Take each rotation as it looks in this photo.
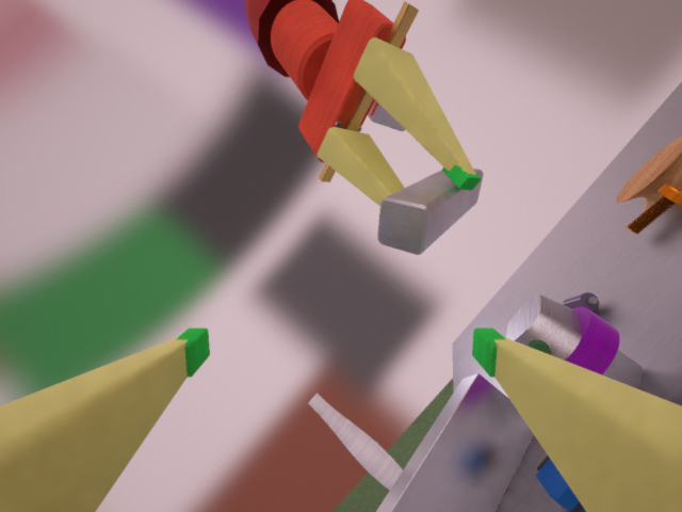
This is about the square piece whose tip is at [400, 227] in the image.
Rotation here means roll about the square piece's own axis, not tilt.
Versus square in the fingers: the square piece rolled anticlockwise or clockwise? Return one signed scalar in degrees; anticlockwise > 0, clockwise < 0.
+29

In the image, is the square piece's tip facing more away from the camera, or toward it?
Toward
